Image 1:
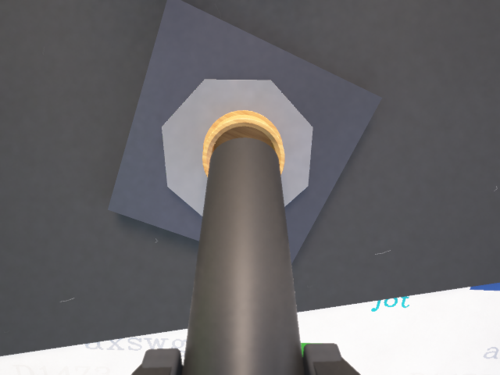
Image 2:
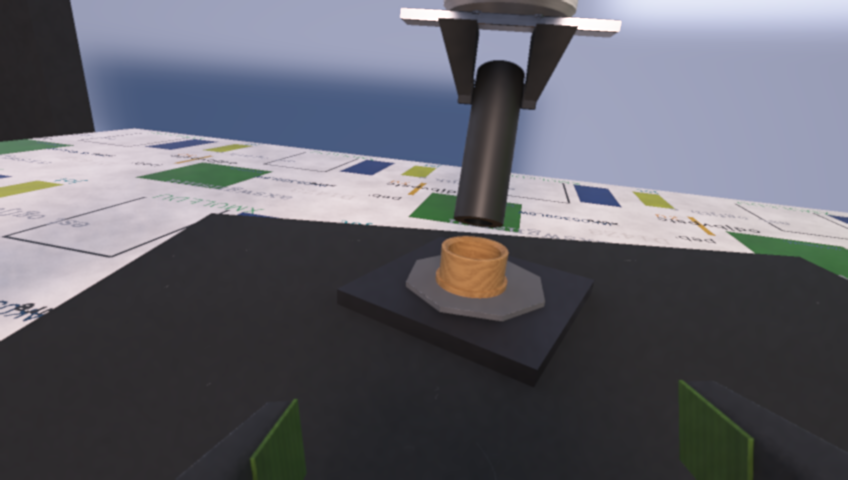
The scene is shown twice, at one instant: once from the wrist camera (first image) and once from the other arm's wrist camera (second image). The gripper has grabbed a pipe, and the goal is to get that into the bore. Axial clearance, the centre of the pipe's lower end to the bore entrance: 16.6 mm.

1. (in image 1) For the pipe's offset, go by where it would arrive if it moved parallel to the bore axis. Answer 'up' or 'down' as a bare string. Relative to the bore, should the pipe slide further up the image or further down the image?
down

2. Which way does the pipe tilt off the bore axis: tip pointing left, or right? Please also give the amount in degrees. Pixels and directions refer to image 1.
1° right

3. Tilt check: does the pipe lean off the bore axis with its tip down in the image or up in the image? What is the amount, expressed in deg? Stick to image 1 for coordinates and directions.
28° up

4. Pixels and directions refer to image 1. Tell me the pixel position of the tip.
(244, 165)

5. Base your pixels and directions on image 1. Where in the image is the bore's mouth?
(243, 160)

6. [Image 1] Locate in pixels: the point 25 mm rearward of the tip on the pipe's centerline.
(244, 212)

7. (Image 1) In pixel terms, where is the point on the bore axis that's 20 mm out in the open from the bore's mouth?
(244, 171)

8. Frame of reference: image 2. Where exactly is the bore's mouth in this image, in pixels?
(475, 247)

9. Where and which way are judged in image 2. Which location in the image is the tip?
(478, 222)

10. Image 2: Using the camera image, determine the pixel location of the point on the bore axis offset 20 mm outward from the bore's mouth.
(479, 215)

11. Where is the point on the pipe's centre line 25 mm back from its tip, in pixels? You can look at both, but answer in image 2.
(484, 180)

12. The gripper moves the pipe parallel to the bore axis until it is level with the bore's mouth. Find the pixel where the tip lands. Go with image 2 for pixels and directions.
(474, 248)

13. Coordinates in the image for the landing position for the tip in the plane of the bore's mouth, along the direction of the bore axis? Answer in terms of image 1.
(243, 156)
